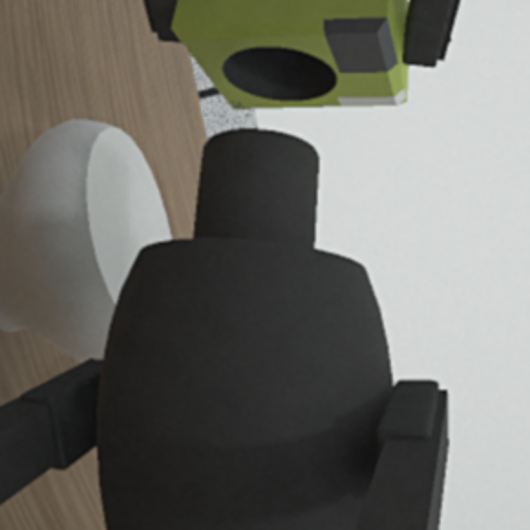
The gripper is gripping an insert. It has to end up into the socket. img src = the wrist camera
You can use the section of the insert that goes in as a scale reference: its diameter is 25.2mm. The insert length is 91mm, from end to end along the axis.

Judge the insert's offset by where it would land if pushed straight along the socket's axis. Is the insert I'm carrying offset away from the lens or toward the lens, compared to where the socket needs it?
It's offset toward the lens.

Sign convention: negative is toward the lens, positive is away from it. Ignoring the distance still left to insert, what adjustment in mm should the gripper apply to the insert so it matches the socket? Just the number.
2.6

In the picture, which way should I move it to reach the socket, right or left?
right

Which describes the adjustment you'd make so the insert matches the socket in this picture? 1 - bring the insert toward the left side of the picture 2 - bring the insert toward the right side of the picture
2
